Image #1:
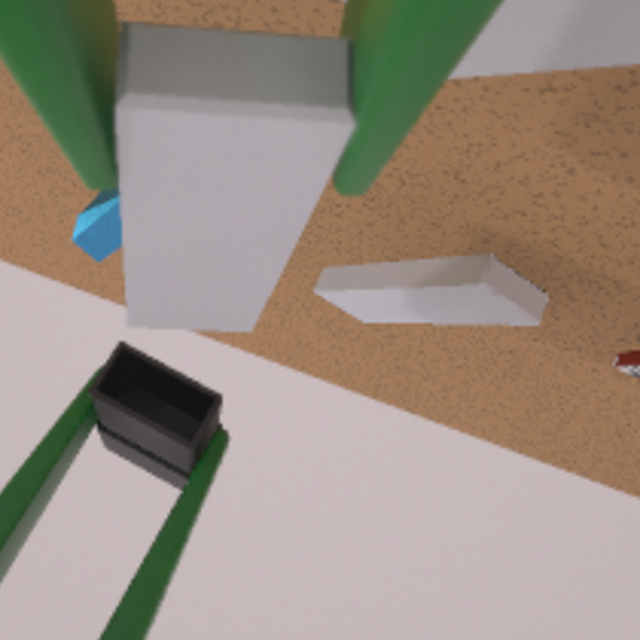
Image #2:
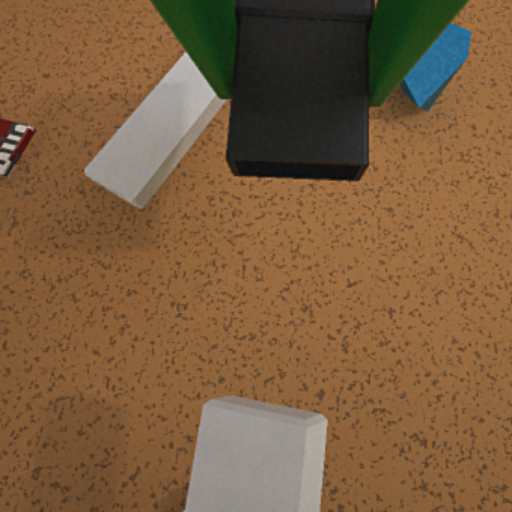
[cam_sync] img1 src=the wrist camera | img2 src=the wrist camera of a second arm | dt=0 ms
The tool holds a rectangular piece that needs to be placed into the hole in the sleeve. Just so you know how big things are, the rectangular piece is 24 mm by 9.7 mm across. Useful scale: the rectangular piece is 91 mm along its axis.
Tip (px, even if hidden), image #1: [190, 307]
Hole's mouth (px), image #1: [156, 394]
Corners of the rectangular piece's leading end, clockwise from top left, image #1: [135, 285], [246, 291], [245, 328], [133, 323]
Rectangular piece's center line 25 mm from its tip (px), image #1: [198, 268]
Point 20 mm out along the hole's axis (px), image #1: [153, 371]
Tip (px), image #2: [265, 406]
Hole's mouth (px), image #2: [297, 170]
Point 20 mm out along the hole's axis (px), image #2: [293, 263]
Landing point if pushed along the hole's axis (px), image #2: [278, 178]
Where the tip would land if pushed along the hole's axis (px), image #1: [188, 374]

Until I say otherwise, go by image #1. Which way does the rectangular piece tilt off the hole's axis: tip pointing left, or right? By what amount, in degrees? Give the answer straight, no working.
2° left

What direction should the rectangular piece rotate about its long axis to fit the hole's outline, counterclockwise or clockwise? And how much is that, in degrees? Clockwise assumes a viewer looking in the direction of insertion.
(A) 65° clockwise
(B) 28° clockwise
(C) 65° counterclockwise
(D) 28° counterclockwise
B

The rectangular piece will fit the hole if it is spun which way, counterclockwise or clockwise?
clockwise

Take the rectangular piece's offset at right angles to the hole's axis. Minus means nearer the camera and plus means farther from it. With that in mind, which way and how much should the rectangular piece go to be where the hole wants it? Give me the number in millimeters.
-5 mm

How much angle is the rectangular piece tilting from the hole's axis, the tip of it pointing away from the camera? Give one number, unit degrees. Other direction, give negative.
5

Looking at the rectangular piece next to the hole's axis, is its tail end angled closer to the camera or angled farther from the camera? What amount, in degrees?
5° closer

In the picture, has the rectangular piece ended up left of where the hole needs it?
No
